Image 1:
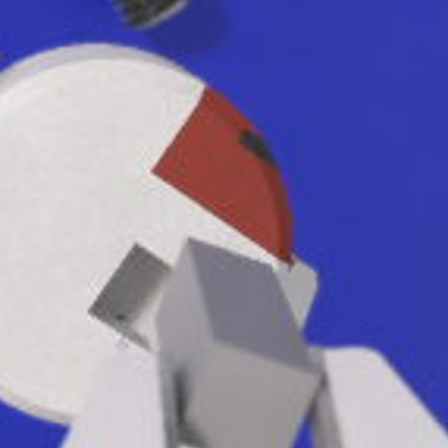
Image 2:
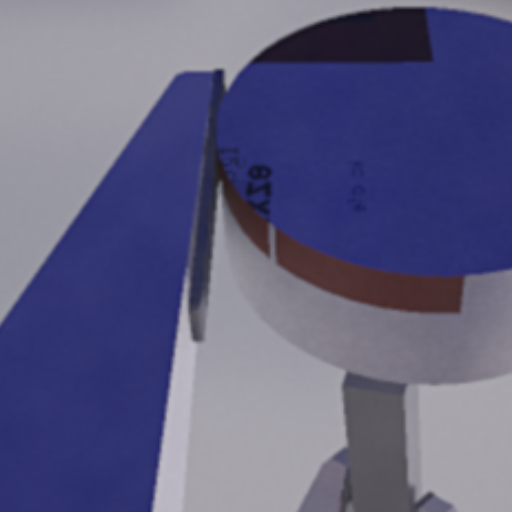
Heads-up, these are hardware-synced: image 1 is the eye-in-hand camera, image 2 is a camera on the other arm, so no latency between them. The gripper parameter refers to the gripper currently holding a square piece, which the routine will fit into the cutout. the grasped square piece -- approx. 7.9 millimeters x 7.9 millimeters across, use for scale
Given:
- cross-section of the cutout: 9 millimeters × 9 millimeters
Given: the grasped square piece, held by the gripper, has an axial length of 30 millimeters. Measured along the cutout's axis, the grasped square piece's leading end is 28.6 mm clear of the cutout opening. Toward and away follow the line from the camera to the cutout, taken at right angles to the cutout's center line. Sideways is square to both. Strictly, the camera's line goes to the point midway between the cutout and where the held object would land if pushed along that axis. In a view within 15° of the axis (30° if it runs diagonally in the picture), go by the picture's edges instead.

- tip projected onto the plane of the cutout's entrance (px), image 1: (163, 221)
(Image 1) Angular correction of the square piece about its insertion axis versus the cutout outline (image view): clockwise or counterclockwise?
clockwise
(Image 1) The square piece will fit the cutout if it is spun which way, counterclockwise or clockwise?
clockwise
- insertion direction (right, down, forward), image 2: [-0.01, -0.77, -0.63]
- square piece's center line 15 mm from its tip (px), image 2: (384, 444)
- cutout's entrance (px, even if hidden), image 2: (360, 253)
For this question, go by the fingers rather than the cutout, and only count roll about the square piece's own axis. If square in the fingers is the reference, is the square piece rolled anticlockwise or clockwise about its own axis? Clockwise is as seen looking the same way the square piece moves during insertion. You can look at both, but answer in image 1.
clockwise
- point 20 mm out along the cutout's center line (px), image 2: (356, 375)
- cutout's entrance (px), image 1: (145, 300)
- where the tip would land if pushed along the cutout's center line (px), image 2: (388, 200)
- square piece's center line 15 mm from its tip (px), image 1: (227, 344)
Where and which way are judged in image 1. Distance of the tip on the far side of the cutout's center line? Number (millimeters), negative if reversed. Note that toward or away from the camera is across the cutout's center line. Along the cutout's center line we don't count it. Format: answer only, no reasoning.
-6
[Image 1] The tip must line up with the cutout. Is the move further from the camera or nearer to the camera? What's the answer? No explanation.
further
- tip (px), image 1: (212, 291)
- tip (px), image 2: (379, 366)
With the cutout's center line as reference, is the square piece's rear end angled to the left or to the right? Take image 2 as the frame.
right
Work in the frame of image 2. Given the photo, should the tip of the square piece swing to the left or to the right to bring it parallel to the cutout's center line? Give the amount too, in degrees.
right, 5°
